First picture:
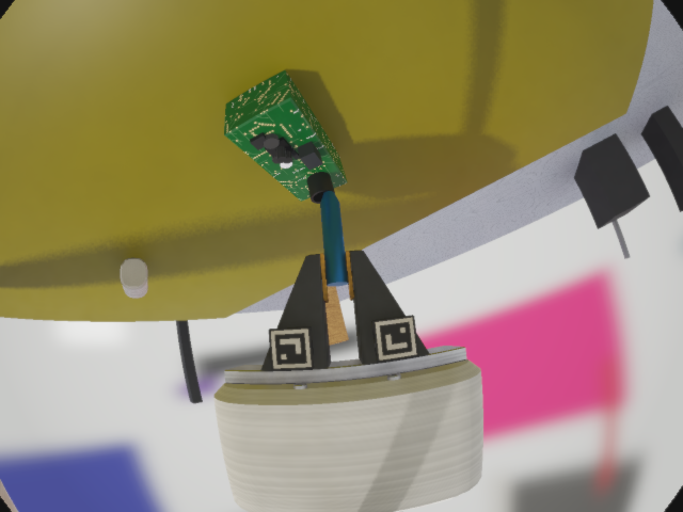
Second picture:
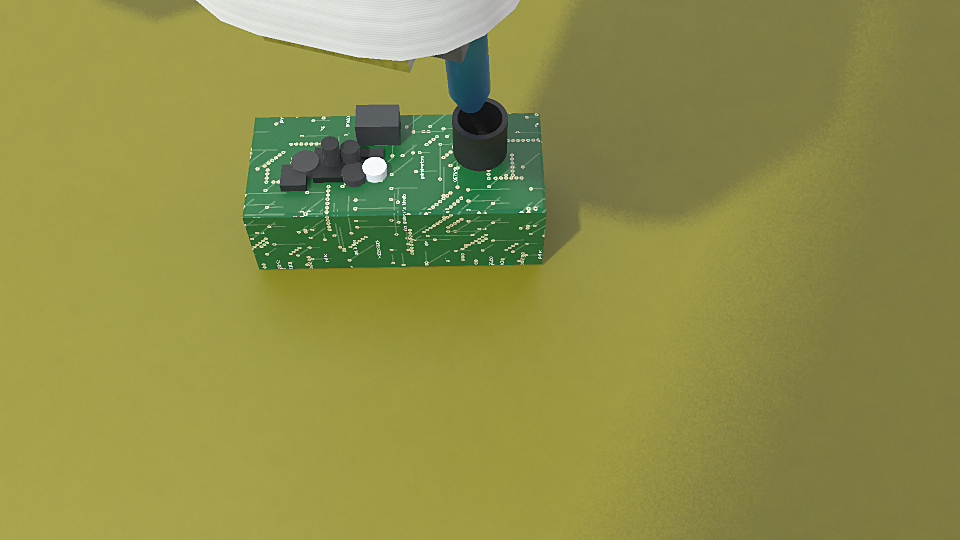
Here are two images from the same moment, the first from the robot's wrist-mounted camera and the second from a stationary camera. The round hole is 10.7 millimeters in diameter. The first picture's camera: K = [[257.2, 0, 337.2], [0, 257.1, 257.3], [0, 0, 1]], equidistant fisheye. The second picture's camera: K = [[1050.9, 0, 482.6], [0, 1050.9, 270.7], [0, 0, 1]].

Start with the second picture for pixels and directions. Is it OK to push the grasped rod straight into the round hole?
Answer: Not yet. Swing the grasped rod's rear end 3 degrees right and 7 degrees to the far side, pivoting on its tip. Shift the grasped rod 2 mm right and 4 mm to the near side. Then guide it straight in.
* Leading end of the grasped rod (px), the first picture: (328, 193)
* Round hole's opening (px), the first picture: (323, 197)
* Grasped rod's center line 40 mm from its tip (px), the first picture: (336, 269)
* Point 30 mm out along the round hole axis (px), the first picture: (336, 249)
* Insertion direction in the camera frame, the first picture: [-0.23, -0.93, 0.28]
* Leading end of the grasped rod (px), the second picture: (470, 103)
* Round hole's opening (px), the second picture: (480, 117)
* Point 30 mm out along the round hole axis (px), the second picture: (479, 23)
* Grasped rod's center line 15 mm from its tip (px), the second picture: (467, 64)
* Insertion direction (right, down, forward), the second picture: [0.00, 0.55, 0.84]
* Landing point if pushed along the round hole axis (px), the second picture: (470, 105)
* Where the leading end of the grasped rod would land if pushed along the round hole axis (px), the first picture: (328, 192)

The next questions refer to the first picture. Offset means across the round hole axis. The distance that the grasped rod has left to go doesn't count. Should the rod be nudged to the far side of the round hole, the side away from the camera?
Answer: Yes

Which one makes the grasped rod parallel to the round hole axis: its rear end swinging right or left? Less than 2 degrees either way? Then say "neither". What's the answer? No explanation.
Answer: Right

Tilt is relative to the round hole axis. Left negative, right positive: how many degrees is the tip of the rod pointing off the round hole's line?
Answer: 8°
